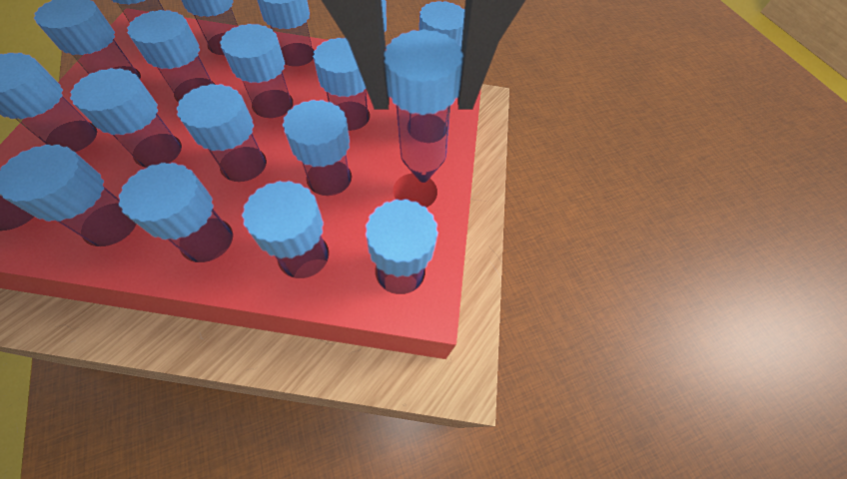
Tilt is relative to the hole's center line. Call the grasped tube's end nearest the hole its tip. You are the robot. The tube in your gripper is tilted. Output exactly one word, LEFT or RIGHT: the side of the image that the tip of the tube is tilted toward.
RIGHT

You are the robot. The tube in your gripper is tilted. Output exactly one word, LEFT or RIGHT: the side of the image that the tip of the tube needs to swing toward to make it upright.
LEFT

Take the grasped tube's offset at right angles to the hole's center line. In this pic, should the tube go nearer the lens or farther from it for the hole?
Nearer

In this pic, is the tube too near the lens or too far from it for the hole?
Too far

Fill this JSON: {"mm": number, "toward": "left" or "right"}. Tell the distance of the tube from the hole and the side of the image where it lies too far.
{"mm": 2.7, "toward": "right"}

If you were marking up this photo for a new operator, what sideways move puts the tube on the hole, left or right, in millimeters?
Left, 2.7 mm
